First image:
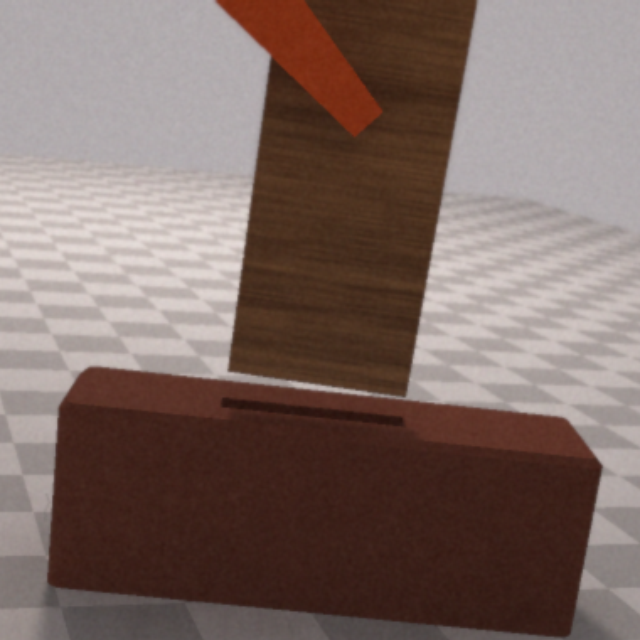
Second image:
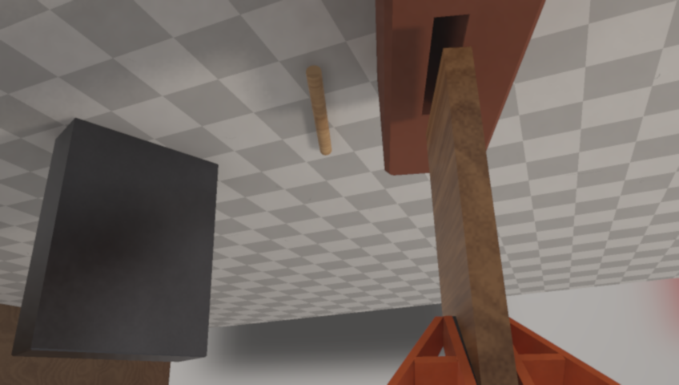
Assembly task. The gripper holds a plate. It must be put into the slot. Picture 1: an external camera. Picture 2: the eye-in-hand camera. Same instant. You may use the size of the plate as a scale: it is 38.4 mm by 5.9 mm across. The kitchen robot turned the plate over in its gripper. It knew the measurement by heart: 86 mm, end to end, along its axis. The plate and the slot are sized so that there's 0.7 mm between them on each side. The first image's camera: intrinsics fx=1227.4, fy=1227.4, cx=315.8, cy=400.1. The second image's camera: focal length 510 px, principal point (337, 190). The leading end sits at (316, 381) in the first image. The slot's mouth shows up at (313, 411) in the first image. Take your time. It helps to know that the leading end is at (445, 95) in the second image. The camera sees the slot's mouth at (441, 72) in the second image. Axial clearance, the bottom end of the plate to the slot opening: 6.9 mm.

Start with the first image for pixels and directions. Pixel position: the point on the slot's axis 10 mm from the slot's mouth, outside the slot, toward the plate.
(318, 367)
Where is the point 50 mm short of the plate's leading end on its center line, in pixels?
(353, 147)
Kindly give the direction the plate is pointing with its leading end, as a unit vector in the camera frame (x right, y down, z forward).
[-0.15, 0.95, 0.29]
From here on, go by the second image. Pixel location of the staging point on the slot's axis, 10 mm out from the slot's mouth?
(446, 106)
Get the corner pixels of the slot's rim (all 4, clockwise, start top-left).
(433, 18), (468, 14), (447, 113), (421, 115)
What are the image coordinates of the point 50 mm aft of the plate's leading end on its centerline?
(468, 303)
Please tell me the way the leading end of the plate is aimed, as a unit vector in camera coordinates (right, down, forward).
[-0.02, -0.93, 0.36]
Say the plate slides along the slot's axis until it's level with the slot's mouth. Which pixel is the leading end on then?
(442, 72)
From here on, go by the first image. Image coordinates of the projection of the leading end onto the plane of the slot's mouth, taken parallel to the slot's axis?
(313, 411)
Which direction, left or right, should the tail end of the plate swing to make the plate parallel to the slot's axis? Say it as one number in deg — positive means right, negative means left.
-1.9
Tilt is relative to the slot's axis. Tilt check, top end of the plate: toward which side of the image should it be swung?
Left
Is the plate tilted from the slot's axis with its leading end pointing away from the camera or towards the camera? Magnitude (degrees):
away, 1.1°
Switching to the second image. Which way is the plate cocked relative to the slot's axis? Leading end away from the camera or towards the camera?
towards
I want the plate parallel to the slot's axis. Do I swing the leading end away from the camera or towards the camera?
away
